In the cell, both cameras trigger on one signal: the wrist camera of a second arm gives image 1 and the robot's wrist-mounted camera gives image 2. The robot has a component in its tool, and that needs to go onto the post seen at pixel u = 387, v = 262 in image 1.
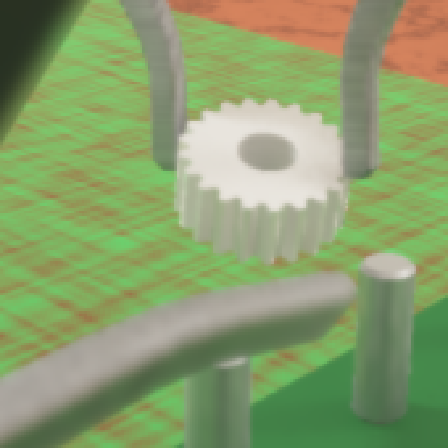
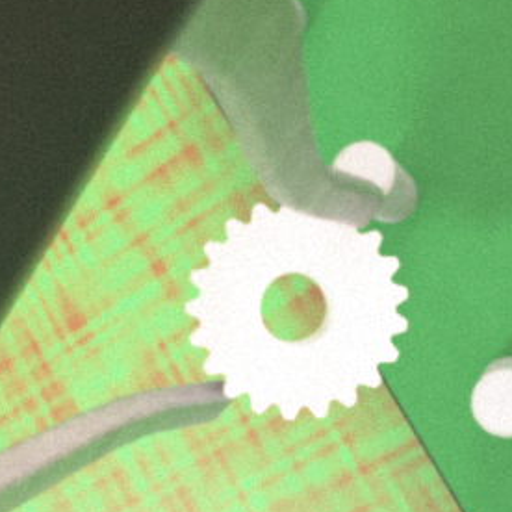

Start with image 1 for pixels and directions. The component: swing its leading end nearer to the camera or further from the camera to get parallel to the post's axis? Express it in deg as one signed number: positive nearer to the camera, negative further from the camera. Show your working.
If it were straight, the component would be seen about 68° from end-on
It's seen about 49° from end-on
Its back end leans 68 - 49 = 19° nearer to the camera, so its leading end points further from the camera
Final answer: 19

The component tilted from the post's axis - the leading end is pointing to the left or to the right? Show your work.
Leading end at x=260, y=204
10 mm back along its center line: x=266, y=163
If it were straight, that would be at x=261, y=153
The difference has a component of 5.6 px to the right
At about 5.6 px/mm, that's 5.6 / 5.6 = 1.0 mm
Its back end leans asin(1.0 / 10) = 6° that way, so its leading end points to the left
Final answer: Left
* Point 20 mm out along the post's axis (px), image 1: x=393, y=161
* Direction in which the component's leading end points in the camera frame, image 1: [-0.19, 0.78, 0.60]
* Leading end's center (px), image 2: x=291, y=307
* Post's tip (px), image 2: x=361, y=172
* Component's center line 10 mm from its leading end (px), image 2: x=296, y=308
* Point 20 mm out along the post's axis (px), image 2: x=333, y=150
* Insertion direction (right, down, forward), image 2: [0.29, -0.01, 0.96]
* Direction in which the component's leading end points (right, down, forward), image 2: [-0.05, -0.02, 1.00]
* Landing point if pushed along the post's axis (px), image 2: x=308, y=306
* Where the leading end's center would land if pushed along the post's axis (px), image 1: x=259, y=255

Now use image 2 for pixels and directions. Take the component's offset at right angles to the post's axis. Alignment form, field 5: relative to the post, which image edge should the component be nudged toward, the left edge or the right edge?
Right edge

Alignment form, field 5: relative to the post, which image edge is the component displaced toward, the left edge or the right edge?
Left edge
